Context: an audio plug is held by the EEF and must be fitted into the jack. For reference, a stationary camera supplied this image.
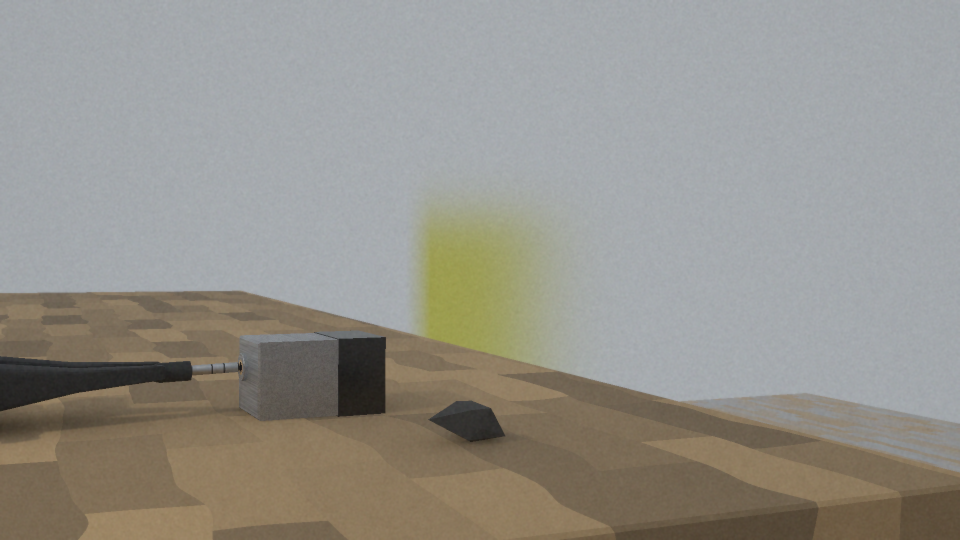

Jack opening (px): (240, 367)
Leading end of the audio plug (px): (238, 367)
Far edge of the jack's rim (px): (239, 367)
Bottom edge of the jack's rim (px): (240, 372)
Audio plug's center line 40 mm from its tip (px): (173, 371)
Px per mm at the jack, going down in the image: 1.6
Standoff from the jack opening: 0.8 mm
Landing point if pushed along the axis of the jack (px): (239, 366)
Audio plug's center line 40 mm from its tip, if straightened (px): (174, 370)
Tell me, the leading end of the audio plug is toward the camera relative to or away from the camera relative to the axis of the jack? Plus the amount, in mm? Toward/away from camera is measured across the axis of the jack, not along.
Unclear from this view: somewhere between 1.0 mm toward and 10.0 mm away. A closer look or another angle would help.
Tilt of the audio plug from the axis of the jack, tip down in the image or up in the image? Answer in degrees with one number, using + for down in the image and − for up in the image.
-2
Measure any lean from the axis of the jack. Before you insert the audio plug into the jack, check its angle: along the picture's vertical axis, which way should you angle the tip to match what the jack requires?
Down
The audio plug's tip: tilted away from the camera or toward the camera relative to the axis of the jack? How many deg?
Toward, 3°
